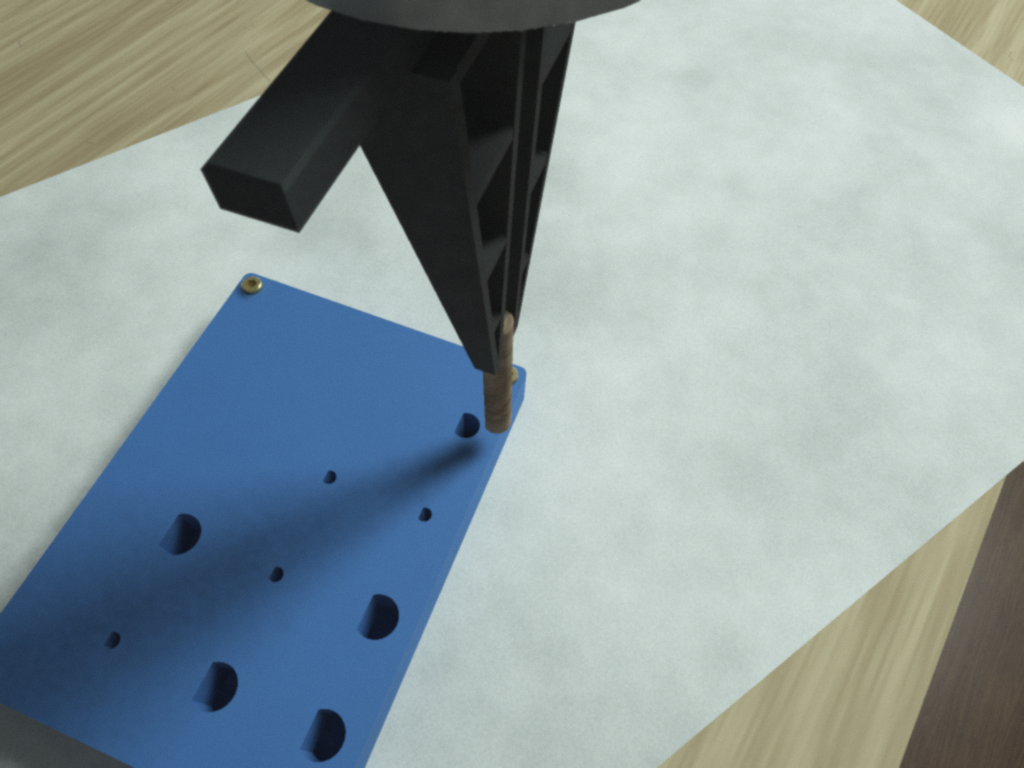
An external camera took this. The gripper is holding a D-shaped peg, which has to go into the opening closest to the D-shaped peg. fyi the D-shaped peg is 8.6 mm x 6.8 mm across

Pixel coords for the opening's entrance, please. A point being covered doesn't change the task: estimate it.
(466, 425)
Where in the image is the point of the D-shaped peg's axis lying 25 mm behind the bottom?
(496, 382)
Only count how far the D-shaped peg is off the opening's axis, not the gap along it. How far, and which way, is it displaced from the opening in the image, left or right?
10 mm right
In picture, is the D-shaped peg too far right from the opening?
Yes
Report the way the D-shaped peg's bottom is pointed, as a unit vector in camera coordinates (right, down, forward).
[-0.01, 0.48, 0.88]
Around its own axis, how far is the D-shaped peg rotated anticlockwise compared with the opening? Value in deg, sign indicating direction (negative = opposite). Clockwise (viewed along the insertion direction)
0
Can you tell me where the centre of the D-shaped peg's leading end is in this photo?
(497, 421)
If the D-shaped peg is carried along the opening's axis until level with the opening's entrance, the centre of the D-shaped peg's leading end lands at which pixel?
(496, 434)
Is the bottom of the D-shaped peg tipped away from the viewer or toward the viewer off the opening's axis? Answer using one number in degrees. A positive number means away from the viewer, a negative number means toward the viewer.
0
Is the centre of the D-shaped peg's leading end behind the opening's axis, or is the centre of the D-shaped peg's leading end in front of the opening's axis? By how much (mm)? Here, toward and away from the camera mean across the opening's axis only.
In front, 3 mm
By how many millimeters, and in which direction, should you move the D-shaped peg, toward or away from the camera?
3 mm away from the camera
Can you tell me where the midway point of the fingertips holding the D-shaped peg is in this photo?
(496, 347)
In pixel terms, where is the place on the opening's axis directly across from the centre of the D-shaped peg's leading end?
(465, 412)
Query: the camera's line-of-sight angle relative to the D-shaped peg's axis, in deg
26 degrees
